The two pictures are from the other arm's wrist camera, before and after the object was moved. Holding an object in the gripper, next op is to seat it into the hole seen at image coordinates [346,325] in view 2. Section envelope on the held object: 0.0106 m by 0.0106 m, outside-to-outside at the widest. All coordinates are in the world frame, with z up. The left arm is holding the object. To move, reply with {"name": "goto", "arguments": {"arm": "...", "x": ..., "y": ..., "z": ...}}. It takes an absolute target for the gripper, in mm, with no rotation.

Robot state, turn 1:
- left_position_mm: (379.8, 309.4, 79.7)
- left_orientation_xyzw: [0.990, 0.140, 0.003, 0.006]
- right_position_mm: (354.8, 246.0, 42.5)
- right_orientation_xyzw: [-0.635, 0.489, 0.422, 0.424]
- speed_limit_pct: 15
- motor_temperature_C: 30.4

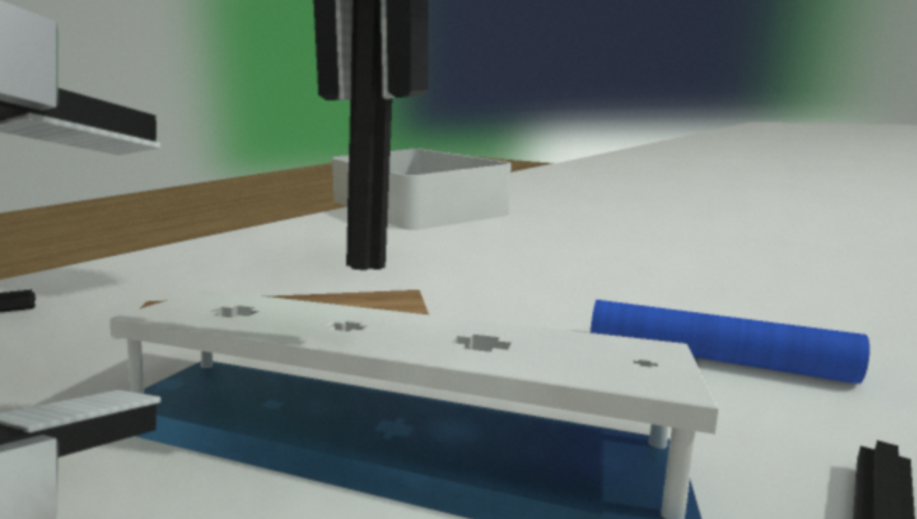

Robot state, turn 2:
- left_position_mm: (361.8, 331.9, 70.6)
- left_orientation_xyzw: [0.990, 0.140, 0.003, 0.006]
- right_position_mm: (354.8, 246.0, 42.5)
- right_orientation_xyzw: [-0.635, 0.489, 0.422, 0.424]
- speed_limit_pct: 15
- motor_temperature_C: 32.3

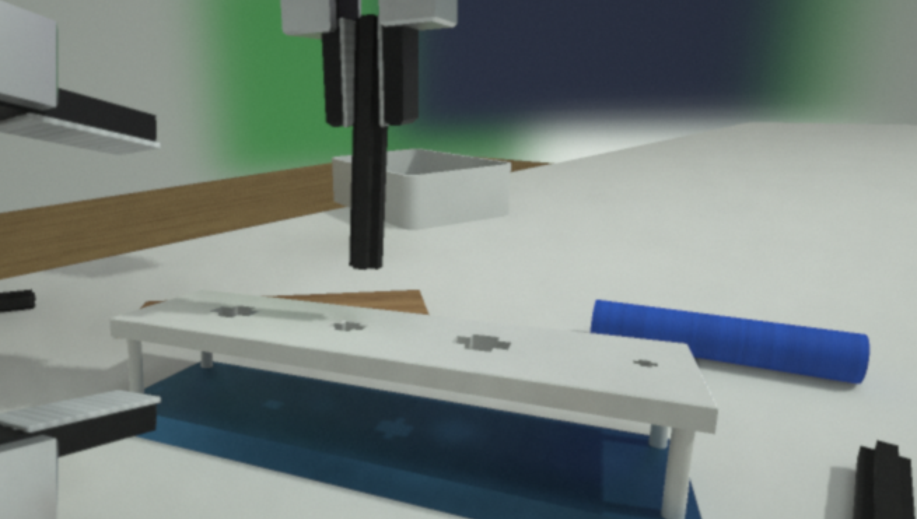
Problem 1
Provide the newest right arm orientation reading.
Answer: [-0.635, 0.489, 0.422, 0.424]
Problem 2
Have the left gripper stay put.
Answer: {"name": "goto", "arguments": {"arm": "left", "x": 361.8, "y": 331.9, "z": 70.6}}
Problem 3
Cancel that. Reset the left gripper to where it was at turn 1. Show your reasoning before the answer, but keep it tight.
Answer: Now at (361.8, 331.9, 70.6)
Move by (18.0, -22.5, 9.1)
x: 361.8 + 18.0 = 379.8
y: 331.9 - 22.5 = 309.4
z: 70.6 + 9.1 = 79.7
Answer: {"name": "goto", "arguments": {"arm": "left", "x": 379.8, "y": 309.4, "z": 79.7}}
